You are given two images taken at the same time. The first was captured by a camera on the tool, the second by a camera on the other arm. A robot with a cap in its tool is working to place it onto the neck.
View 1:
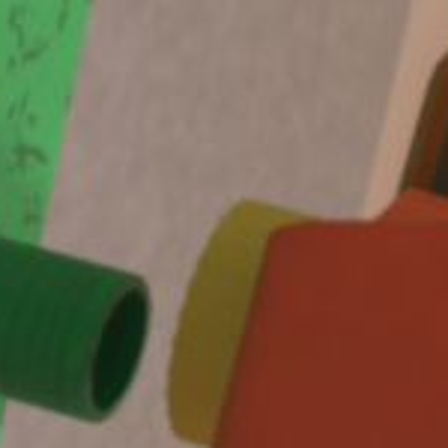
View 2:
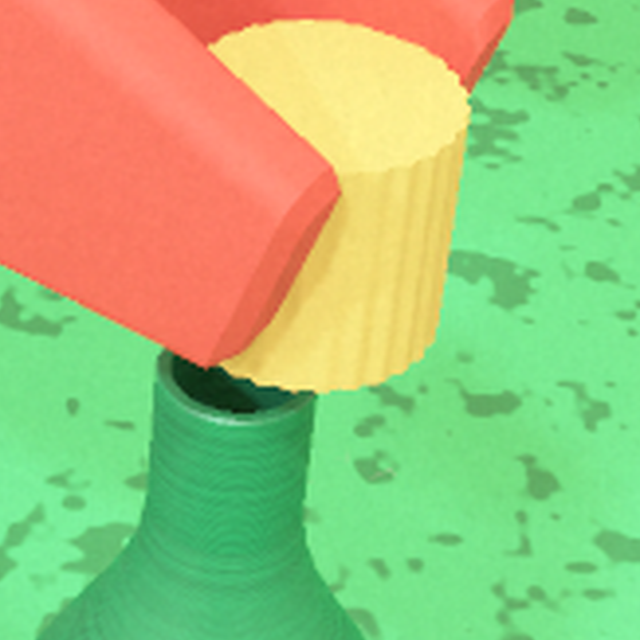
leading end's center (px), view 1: [217, 319]
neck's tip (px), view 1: [119, 350]
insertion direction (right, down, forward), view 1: [-0.96, -0.27, 0.12]
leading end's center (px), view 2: [303, 306]
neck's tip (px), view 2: [237, 370]
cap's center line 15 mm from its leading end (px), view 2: [323, 119]
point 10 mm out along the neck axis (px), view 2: [248, 252]
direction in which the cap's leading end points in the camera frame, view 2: [-0.04, 0.81, 0.58]
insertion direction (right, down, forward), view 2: [-0.04, 0.81, 0.58]
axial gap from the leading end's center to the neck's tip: 6.3 mm
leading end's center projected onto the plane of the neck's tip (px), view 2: [295, 379]
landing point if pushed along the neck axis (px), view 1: [136, 296]

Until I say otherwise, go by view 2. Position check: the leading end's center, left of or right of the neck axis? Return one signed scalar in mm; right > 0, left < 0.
4.0

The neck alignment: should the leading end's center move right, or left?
left

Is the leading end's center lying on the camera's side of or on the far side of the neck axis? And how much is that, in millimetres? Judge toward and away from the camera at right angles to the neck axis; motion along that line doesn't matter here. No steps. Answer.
camera's side, 0.4 mm
